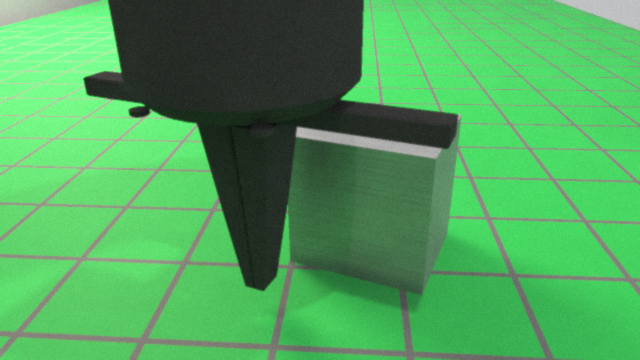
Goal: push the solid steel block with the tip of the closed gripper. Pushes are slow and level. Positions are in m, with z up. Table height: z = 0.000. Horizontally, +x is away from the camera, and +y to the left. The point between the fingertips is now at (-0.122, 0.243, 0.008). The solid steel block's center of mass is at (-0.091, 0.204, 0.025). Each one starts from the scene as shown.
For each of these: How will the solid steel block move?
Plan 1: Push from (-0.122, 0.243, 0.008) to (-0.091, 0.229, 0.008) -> It slides, and turns clockwise by about 20° (seen from above).
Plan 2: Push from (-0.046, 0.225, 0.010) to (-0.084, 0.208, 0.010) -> It slides along with almost no turn.
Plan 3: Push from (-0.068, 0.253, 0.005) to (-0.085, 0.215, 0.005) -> It slides along with almost no turn.
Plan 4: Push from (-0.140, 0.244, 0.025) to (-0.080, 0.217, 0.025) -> It slides, and turns clockwise by about 35° (seen from above).
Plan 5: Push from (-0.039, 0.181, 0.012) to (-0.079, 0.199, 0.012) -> It slides along with almost no turn.
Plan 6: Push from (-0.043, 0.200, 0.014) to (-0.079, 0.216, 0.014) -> It slides, and turns counterclockwise by about 20° (seen from above).
